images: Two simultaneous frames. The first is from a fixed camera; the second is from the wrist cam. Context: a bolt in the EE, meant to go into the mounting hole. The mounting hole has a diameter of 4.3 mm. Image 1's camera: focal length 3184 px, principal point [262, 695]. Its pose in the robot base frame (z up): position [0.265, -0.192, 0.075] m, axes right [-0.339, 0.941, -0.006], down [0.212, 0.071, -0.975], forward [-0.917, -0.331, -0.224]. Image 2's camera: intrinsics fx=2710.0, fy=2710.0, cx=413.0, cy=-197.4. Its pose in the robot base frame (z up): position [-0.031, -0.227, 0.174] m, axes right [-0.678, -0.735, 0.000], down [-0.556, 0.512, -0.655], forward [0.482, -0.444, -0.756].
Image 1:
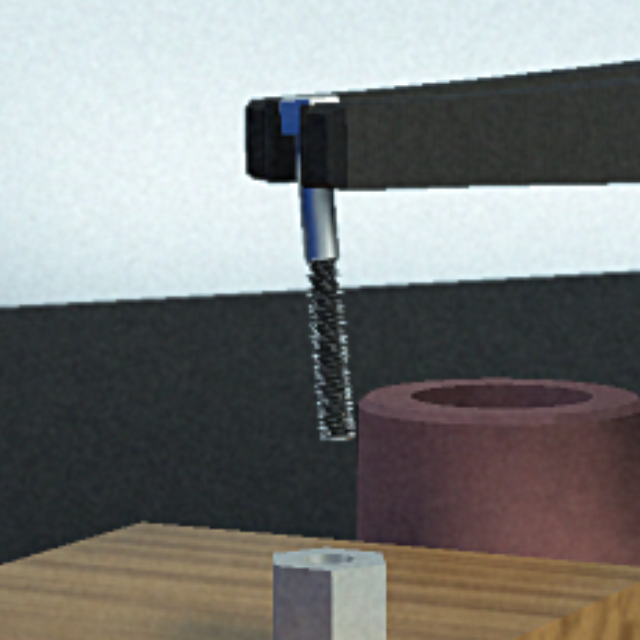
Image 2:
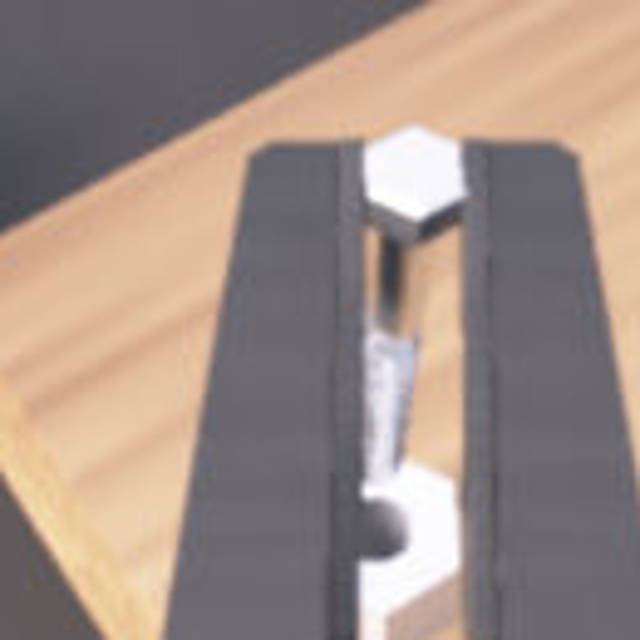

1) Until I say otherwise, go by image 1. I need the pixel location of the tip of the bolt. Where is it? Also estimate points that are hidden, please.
[337, 438]
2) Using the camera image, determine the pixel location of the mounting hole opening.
[328, 558]
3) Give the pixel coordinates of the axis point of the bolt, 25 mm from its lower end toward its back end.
[310, 125]
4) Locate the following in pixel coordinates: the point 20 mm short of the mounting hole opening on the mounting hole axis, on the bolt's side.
[328, 312]
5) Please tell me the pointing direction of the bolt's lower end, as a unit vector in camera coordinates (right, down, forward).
[0.09, 0.98, 0.18]
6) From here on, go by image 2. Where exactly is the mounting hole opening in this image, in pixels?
[377, 529]
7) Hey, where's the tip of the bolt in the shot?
[375, 463]
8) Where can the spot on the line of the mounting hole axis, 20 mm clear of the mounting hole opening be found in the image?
[374, 356]
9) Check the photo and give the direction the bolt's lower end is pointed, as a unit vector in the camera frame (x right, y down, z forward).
[-0.08, 0.69, 0.72]
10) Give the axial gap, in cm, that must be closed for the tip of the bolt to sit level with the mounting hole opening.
0.98 cm
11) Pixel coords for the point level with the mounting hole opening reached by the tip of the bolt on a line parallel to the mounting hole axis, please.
[377, 543]
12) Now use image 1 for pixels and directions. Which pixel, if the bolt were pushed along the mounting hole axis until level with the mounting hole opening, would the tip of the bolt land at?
[338, 557]
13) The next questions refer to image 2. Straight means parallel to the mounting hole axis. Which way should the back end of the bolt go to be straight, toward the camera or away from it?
Toward the camera, by 3°.
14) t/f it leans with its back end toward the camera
false
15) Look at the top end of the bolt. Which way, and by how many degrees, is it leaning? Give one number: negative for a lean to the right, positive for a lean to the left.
-5°
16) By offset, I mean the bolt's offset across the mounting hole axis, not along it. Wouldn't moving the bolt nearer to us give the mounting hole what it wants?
No
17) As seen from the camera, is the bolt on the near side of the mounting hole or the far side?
near
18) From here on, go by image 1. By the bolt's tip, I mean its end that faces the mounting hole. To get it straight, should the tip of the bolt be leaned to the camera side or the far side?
Lean it 3° to the far side.
